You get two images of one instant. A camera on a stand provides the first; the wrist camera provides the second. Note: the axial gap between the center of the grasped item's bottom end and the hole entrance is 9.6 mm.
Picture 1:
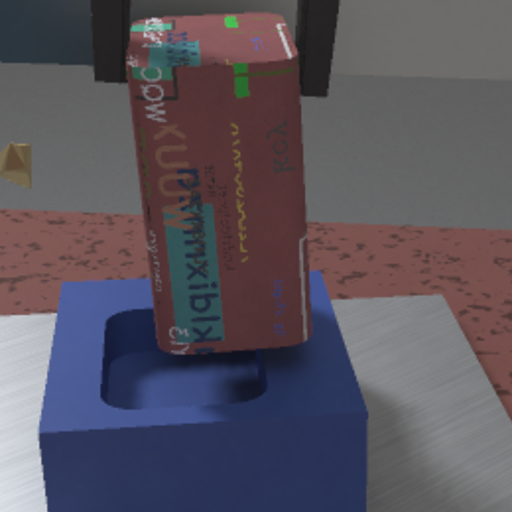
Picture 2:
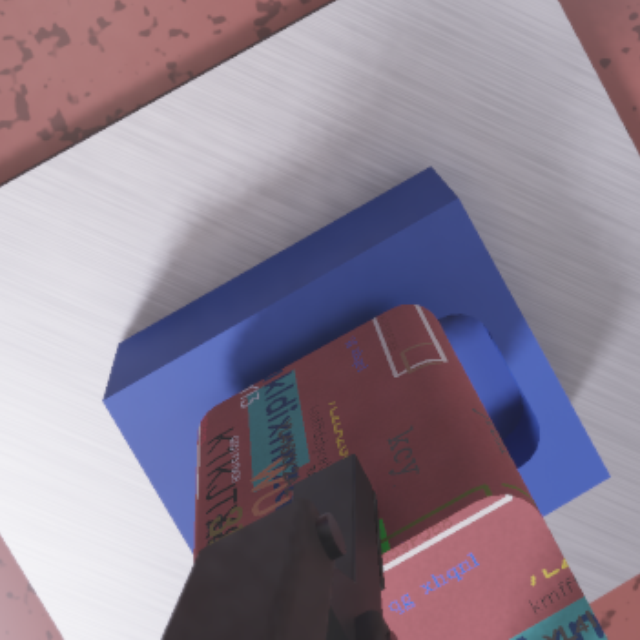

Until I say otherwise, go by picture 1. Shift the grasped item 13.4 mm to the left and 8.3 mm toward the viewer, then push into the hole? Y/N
No. Swing the grasped item's back end 2° to the right, pivoting on its leading end. Then make that move, and push it straight in.
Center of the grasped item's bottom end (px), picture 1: (231, 304)
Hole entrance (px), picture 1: (182, 352)
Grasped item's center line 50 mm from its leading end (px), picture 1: (216, 116)
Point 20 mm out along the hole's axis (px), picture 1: (178, 281)
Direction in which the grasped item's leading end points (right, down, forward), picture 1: [0.02, 0.89, 0.46]
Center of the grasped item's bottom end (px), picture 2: (345, 429)
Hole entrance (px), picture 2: (398, 440)
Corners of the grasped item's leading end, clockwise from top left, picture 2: (184, 422), (422, 291), (499, 436), (268, 567)
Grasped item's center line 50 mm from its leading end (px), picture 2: (384, 589)
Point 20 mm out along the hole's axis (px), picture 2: (415, 489)
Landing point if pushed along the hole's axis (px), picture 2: (340, 408)
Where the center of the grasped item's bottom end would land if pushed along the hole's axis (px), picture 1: (233, 337)
